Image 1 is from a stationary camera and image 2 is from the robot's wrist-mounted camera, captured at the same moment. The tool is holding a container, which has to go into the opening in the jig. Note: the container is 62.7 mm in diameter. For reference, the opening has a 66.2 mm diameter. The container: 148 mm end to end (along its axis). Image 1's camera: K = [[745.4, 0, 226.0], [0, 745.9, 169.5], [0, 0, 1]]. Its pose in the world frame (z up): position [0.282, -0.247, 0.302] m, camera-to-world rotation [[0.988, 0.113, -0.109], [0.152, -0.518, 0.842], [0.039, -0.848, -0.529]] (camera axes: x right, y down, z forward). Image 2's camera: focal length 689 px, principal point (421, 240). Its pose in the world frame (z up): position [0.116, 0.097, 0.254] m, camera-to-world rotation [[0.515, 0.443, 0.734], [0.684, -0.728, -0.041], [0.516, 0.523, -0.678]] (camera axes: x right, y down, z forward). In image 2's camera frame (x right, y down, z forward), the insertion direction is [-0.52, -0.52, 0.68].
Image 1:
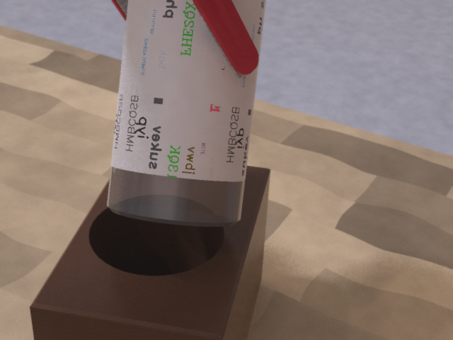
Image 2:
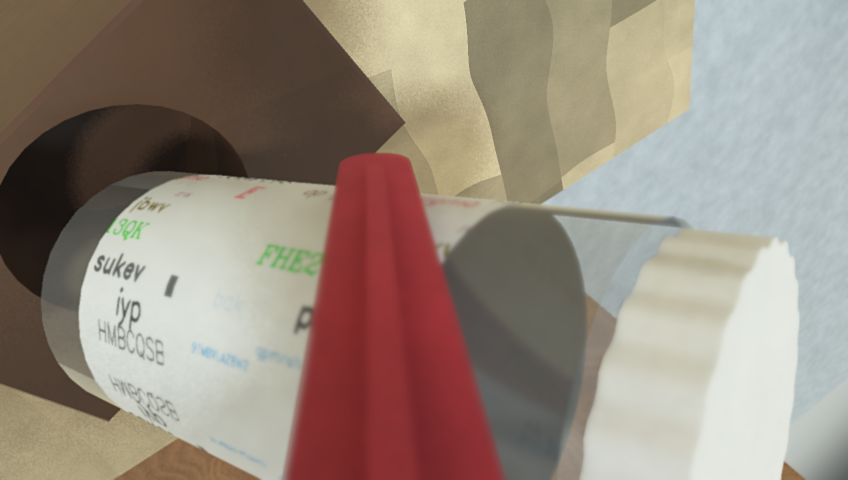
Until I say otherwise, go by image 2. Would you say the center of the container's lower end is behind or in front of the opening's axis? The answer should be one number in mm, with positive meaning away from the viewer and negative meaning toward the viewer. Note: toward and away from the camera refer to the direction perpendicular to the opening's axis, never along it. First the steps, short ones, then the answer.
Image 2: leading end at (159, 287), opening at (134, 217)
Image 1: leading end at (173, 215), opening at (157, 232)
Let g be the gap along the axis, d the offset away from image 2's camera, and s the offset to the right in image 2
s ≈ -1.5 mm
In image 2 it looks 19.7 mm out along the axis: 0.54 g + 0.84 d + 0.01 s = 19.7
In image 1 it looks 7.5 mm out along the axis: 0.8 g - 0.42 d + 0.42 s = 7.5
Solving: g = 16.8 mm, d = 12.7 mm
Answer: 12.7
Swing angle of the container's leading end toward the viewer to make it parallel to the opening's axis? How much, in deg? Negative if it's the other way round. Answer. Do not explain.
16
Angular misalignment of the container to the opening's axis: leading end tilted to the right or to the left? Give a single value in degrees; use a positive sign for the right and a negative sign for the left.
-24
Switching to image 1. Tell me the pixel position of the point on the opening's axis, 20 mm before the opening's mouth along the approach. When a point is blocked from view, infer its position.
(156, 198)
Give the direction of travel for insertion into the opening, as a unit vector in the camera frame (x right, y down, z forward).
[-0.04, 0.85, 0.53]
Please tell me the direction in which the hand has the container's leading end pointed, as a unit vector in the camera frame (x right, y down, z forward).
[-0.11, 0.99, 0.06]
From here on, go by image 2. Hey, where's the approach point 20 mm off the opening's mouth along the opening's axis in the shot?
(152, 256)
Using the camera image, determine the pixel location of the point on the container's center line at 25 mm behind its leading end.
(215, 303)
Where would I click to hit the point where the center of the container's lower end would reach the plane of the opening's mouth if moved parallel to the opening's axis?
(144, 253)
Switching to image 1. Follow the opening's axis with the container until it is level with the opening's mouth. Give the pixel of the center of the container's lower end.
(173, 244)
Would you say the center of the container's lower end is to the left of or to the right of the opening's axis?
Right
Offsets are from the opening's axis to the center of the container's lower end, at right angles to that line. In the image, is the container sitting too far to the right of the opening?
Yes
